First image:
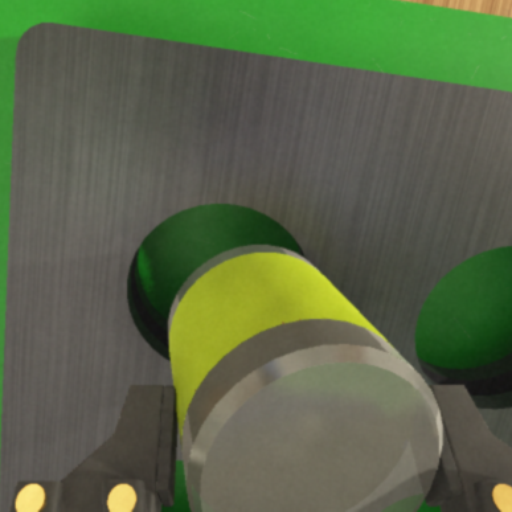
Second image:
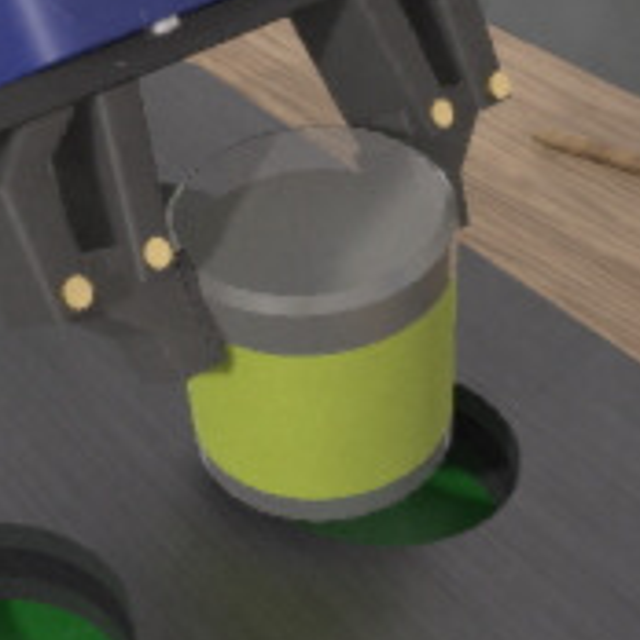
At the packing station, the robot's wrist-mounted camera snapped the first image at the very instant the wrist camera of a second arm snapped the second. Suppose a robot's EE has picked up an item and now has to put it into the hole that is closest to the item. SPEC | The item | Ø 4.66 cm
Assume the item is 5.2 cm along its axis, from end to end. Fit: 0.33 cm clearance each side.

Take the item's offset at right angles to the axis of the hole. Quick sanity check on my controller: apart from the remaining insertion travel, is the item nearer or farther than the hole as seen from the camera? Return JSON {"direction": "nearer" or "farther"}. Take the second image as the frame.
{"direction": "nearer"}

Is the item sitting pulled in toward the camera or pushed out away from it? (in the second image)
Pulled in toward the camera, 2.9 mm.

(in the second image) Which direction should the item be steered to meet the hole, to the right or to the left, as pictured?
It should be steered to the right.

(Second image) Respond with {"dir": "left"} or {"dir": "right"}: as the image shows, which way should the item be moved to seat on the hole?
{"dir": "right"}

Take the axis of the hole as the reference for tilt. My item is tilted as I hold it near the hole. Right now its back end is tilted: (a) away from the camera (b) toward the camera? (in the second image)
b

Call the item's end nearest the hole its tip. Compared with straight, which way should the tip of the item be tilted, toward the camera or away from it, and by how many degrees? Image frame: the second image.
Toward the camera, 7°

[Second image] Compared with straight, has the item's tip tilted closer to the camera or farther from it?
Farther from the camera.

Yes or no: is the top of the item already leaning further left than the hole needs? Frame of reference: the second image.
yes

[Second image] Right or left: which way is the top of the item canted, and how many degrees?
Left, 6 degrees
